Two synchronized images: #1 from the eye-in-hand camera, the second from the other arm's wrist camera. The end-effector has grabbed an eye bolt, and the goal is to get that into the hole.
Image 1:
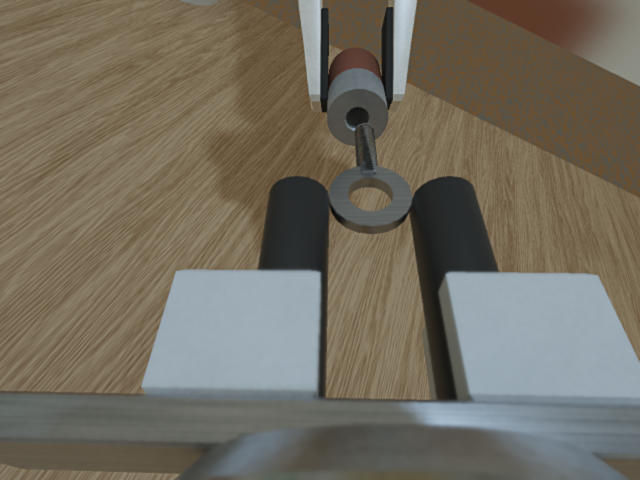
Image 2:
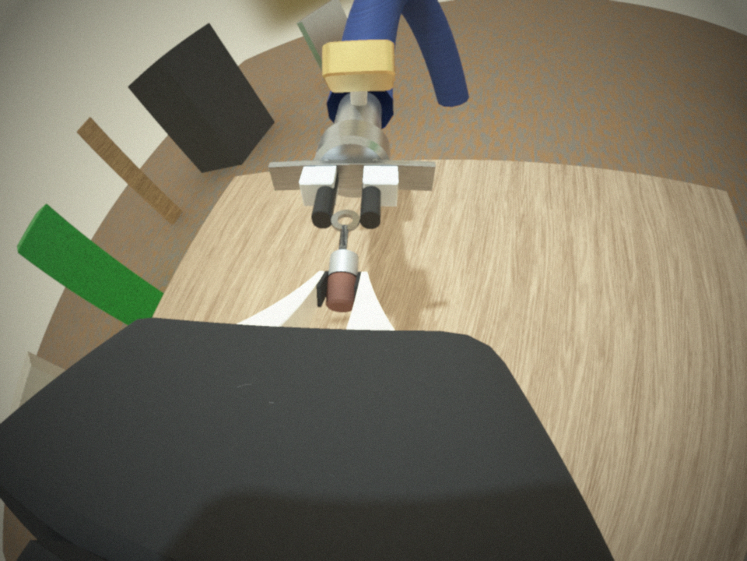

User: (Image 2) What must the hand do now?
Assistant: Swing the eye bolt's back end 9 deg toward the camera, pivoting on its tip. Shift the eye bolt 1.4 mm right. Then guide it straight in.
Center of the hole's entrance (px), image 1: [357, 118]
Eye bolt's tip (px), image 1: [364, 130]
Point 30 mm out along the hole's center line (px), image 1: [362, 188]
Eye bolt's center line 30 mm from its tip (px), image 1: [371, 223]
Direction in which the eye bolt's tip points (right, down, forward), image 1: [0.01, -0.80, 0.60]
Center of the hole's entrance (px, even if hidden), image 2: [344, 257]
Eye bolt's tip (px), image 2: [342, 248]
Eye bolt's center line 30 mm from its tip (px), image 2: [346, 213]
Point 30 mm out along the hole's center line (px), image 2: [348, 215]
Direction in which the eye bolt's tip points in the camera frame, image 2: [-0.01, 0.81, -0.59]
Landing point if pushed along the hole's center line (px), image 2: [342, 257]
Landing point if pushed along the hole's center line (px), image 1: [363, 119]
